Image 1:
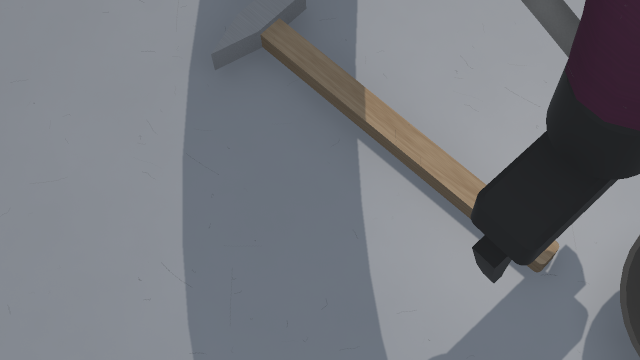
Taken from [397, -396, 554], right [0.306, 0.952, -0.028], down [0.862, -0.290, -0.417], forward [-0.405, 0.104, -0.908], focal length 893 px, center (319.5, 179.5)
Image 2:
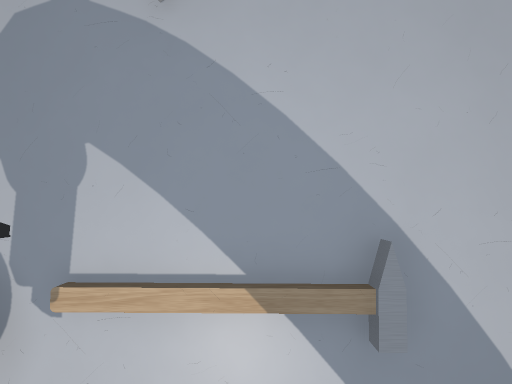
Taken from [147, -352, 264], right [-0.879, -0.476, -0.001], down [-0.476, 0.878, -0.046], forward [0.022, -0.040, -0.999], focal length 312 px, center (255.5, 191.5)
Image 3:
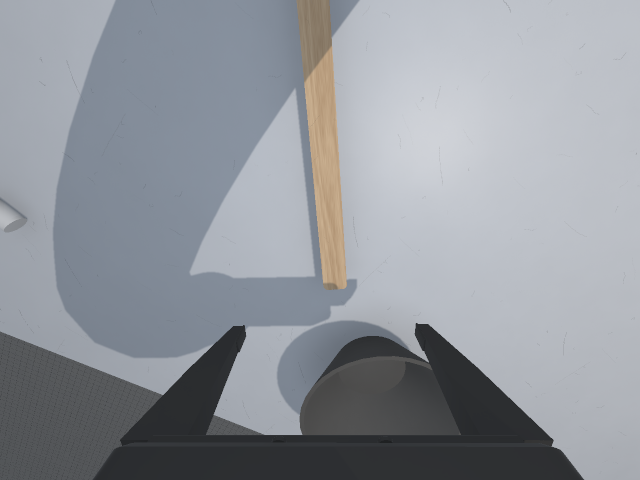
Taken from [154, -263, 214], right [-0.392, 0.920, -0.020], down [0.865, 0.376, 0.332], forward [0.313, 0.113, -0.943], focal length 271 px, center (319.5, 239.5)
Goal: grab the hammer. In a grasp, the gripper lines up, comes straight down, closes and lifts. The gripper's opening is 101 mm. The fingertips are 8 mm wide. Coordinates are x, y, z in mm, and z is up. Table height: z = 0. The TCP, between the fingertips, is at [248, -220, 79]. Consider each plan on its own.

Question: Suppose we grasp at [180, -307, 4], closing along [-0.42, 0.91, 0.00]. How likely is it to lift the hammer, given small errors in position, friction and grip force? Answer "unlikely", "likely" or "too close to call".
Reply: unlikely

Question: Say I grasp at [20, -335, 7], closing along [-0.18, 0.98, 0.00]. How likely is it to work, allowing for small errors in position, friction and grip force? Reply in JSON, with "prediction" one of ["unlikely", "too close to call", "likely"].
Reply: {"prediction": "too close to call"}

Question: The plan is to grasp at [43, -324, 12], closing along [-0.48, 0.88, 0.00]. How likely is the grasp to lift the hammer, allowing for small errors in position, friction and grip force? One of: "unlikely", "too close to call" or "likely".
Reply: likely

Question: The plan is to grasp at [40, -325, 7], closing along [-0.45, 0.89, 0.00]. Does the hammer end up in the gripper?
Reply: Yes.

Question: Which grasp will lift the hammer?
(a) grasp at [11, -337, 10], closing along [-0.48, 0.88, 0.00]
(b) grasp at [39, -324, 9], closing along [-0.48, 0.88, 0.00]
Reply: (b)
